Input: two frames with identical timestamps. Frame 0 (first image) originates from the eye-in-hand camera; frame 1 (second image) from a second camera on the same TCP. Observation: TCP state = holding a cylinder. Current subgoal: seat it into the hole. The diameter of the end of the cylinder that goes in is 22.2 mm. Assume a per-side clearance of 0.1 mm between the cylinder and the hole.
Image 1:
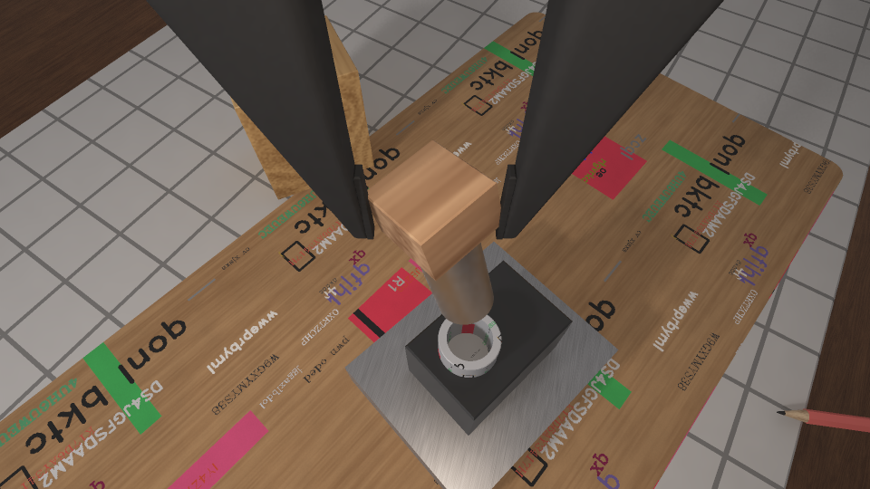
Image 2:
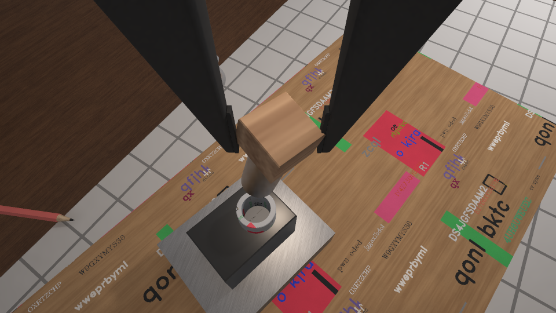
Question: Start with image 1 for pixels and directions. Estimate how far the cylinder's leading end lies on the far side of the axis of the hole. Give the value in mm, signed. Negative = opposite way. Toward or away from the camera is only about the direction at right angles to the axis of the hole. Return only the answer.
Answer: -1.5

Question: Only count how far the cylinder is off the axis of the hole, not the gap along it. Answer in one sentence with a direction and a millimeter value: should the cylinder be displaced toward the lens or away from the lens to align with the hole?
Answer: It should be displaced 1.5 mm away from the lens.

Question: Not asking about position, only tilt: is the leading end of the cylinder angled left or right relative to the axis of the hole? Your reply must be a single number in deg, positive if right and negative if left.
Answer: 13

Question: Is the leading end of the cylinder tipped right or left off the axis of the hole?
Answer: right

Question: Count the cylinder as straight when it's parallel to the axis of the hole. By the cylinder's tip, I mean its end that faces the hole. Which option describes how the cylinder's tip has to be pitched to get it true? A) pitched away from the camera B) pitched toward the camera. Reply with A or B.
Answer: A

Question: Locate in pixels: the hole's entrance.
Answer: (469, 338)

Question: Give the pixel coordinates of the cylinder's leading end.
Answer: (465, 299)

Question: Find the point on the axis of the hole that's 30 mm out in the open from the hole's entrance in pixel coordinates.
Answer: (474, 314)

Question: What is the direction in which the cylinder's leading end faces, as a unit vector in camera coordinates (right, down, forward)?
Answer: [0.21, 0.56, 0.80]

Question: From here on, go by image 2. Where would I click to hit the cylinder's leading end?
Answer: (258, 180)

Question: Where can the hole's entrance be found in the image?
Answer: (255, 208)

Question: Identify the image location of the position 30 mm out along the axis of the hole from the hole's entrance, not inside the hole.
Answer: (253, 193)

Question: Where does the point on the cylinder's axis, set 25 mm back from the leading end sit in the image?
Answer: (265, 165)

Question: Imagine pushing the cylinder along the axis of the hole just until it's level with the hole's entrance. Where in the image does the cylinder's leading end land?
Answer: (262, 207)

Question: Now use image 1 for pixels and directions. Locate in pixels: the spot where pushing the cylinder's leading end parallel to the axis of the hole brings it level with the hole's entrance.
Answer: (460, 339)

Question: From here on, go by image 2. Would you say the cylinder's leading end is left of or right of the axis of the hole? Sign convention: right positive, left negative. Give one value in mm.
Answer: 4.7

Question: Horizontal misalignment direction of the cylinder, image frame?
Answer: right
